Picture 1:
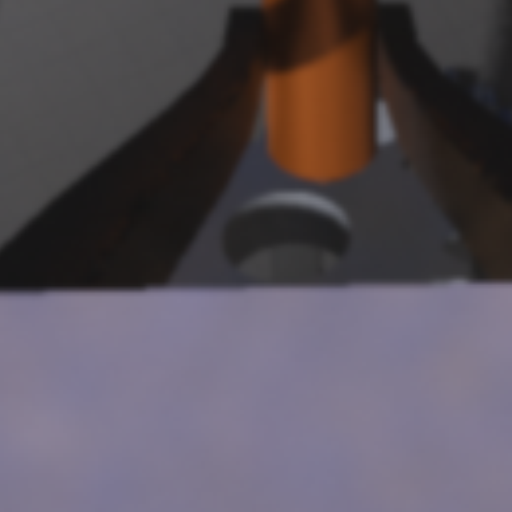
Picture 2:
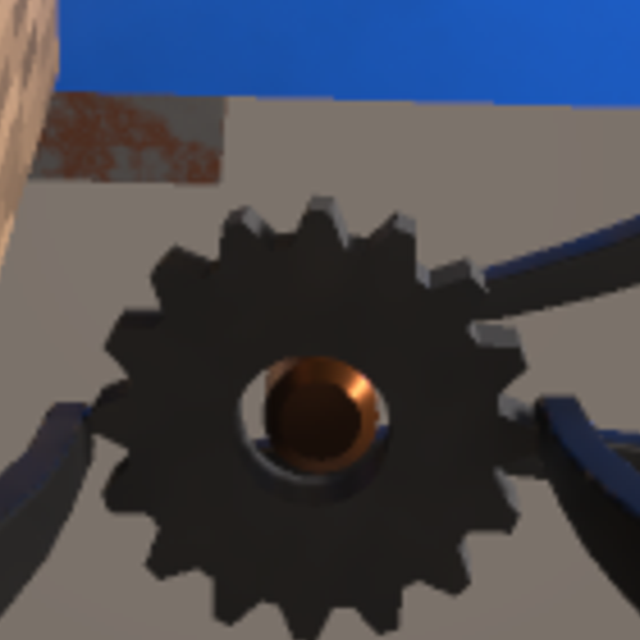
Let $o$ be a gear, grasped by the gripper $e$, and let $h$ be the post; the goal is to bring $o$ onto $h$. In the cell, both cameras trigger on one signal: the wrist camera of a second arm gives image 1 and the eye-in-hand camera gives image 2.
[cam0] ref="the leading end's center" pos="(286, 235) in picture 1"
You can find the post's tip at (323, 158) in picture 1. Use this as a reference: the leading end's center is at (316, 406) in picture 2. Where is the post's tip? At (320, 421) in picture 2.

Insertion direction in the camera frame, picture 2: [0.00, -0.13, 0.99]
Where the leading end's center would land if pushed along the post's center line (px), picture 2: (315, 379)
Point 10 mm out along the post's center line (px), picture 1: (325, 228)
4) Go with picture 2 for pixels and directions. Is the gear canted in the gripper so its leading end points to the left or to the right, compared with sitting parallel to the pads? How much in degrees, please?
Right, 3°
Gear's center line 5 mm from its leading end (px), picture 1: (288, 267)
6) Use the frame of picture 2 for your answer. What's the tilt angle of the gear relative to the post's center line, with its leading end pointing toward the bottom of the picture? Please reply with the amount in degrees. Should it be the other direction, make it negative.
-2
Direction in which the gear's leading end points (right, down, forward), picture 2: [0.06, -0.17, 0.98]
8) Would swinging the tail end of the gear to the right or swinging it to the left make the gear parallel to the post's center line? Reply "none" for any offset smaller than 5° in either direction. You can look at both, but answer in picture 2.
none
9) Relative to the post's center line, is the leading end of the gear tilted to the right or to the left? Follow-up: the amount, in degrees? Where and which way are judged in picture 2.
Right, 3°
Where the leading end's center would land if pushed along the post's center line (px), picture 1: (283, 157)
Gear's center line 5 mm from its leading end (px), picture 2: (313, 421)
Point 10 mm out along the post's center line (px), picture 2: (321, 447)
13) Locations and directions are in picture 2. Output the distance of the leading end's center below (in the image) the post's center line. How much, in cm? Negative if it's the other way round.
-0.47
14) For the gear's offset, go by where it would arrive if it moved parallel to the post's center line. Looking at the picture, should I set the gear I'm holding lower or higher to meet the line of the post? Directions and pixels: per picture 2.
lower
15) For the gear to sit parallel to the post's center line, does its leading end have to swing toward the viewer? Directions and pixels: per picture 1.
No
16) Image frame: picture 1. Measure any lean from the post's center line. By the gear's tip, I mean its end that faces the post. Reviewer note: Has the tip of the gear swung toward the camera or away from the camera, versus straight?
The tip has swung 3° toward the camera.
